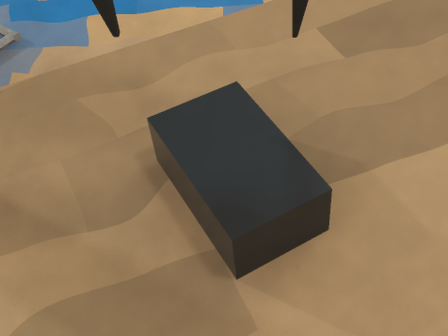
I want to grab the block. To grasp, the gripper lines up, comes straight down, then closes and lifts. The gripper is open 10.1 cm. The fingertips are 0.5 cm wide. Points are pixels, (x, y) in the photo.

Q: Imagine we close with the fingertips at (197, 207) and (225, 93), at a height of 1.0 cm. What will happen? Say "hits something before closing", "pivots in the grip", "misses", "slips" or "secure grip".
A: hits something before closing
